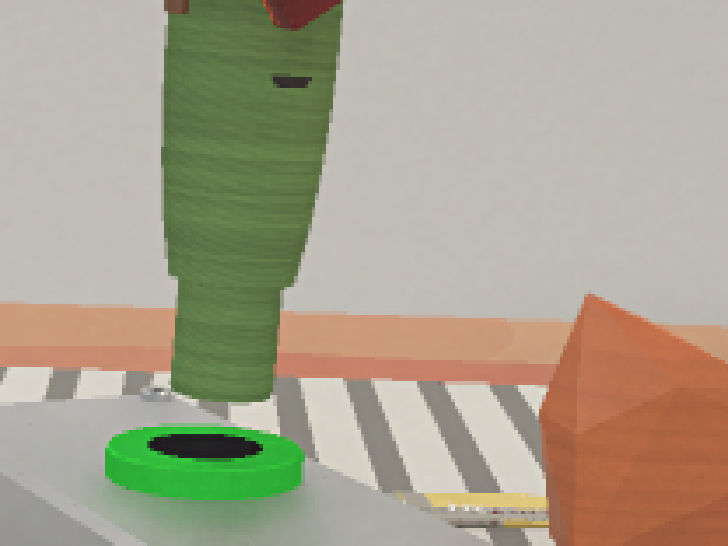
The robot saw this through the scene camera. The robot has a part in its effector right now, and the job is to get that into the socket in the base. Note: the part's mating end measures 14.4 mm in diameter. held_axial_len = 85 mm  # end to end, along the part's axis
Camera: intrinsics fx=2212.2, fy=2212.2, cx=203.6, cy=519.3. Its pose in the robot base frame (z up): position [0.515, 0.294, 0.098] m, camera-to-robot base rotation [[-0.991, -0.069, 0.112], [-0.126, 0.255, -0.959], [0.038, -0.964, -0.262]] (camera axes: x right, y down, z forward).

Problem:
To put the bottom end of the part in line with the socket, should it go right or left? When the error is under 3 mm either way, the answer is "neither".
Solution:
neither

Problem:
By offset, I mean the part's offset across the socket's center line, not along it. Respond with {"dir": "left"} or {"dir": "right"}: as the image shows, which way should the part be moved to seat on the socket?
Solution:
{"dir": "left"}

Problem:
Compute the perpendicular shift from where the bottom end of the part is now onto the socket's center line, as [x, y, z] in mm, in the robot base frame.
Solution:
[2.1, -1.4, 0.0]

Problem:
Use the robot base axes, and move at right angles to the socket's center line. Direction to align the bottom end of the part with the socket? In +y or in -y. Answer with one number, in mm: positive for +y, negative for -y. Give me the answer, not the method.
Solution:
-1.4

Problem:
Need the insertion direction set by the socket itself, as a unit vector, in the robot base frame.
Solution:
[0.00, 0.00, -1.00]

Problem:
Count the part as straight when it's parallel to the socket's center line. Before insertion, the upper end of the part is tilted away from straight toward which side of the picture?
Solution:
Right

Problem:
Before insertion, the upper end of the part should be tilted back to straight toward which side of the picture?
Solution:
Left

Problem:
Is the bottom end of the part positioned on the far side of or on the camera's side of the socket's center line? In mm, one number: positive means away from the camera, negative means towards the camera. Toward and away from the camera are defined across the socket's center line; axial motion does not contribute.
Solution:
-1.6

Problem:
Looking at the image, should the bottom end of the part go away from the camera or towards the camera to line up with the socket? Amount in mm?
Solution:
Away, 1.6 mm

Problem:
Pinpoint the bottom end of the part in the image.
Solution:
(221, 393)

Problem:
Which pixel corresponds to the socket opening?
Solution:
(204, 446)

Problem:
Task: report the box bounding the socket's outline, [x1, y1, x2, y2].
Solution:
[147, 433, 262, 460]

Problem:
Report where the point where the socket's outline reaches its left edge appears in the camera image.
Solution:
(147, 444)

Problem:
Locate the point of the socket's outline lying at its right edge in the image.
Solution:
(262, 448)

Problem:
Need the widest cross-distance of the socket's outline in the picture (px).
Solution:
115 px

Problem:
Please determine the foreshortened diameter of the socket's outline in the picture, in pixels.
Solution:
26 px

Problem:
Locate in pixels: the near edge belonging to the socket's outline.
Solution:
(204, 459)

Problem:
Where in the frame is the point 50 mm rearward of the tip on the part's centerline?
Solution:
(253, 28)

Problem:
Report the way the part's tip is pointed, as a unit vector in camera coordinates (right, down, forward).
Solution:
[-0.09, 0.97, 0.25]

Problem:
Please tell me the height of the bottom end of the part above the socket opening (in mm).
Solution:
8.1 mm

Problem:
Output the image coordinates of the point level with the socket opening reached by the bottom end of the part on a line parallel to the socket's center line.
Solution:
(218, 449)

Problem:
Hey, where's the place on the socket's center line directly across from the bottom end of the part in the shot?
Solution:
(207, 390)
